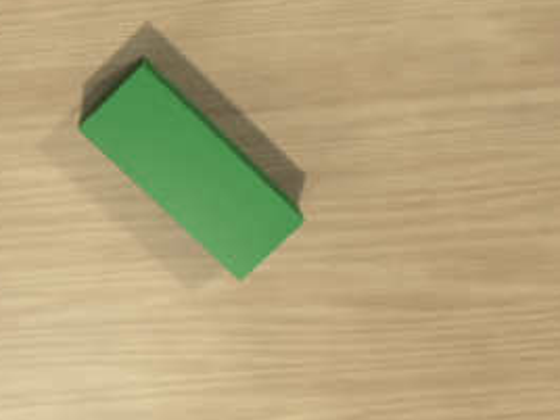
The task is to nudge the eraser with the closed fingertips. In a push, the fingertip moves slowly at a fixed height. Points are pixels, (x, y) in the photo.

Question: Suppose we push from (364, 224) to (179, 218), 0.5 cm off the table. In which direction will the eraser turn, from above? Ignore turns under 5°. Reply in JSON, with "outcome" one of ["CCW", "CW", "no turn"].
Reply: {"outcome": "CW"}
